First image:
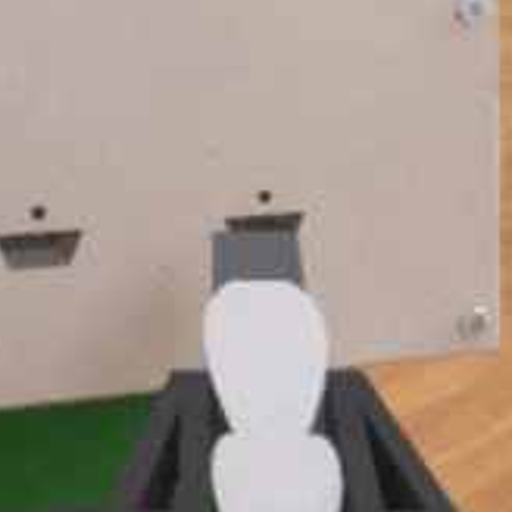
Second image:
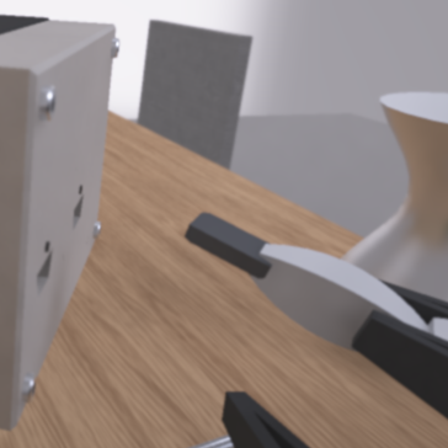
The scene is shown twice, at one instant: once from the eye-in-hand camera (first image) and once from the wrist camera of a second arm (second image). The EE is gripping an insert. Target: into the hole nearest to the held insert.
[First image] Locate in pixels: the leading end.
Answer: (253, 242)

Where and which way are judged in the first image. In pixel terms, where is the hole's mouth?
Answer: (265, 232)

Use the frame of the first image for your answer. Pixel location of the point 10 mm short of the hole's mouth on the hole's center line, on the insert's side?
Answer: (286, 245)

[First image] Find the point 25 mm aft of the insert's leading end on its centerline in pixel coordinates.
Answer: (262, 351)

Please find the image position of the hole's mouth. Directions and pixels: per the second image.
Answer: (77, 212)

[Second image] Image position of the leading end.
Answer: (192, 225)

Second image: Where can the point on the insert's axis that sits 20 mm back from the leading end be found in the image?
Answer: (287, 274)

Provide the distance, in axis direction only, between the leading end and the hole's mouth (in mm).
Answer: 24.7 mm

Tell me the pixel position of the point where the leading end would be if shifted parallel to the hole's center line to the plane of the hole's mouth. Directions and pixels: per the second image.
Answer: (71, 208)

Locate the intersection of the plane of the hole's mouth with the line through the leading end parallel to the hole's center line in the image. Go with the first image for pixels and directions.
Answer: (204, 209)

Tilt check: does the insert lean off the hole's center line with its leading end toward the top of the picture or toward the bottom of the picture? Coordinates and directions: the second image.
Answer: up

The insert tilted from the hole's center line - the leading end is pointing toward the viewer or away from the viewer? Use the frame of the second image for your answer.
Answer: away

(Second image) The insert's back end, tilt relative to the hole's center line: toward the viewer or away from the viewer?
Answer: toward

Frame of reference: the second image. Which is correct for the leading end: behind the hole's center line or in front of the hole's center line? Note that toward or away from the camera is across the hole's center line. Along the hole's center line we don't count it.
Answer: in front

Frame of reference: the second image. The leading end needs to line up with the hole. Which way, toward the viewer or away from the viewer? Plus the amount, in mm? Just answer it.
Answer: away, 10.3 mm

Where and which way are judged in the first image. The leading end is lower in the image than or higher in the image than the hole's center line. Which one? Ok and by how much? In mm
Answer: higher, 3.9 mm

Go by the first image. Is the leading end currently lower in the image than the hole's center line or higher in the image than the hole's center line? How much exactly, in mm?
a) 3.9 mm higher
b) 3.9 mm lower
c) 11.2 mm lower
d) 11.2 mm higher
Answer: a
